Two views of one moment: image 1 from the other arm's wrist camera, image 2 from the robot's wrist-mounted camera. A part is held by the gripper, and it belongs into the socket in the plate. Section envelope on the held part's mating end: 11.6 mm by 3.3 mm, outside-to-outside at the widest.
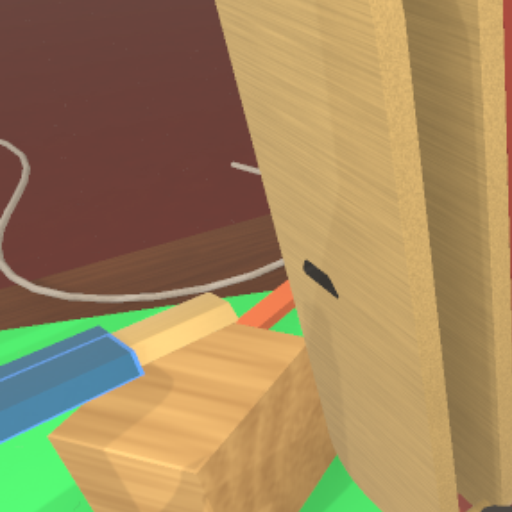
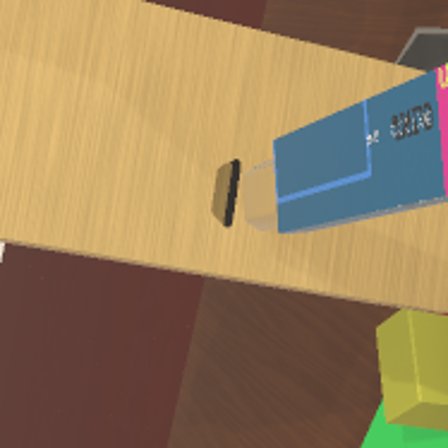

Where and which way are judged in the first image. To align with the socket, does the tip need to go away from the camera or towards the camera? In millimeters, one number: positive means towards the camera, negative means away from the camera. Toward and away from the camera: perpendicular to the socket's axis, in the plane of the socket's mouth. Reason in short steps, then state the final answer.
The first image: tip at [221, 304], socket at [319, 276]
The second image: tip at [251, 198], socket at [225, 192]
Let g be the gap along the axis, d the offset away from the first image's camera, and s the offset downward in the first image
s ≈ -2.9 mm
In the first image it looks 16.9 mm out along the axis: 0.94 g + 0.33 d = 16.9
In the second image it looks 1.5 mm across the axis (down is positive): 0.93 d - 0.36 s = 1.5
Solving: g = 17.8 mm, d = 0.5 mm
Final answer: 0.5

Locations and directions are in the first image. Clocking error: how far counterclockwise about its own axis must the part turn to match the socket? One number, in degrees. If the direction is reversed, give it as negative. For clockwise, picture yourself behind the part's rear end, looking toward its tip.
-11

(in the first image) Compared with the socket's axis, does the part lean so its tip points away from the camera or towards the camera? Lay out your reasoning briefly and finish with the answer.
If it were straight, the part would be seen about 78° from end-on
It's seen about 72° from end-on
Its rear end leans 78 - 72 = 6° towards the camera, so its tip points away from the camera
Final answer: away

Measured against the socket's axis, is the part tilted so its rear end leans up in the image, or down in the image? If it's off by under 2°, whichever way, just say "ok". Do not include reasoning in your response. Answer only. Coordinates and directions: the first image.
ok
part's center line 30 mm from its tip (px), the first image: [27, 390]
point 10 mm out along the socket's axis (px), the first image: [270, 299]
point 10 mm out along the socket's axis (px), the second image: [246, 189]
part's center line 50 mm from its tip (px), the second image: [385, 155]
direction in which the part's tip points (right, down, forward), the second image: [-0.32, 0.15, 0.94]
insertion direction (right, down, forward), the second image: [-0.36, 0.07, 0.93]
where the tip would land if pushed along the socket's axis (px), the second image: [214, 201]
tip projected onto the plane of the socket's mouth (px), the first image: [311, 263]
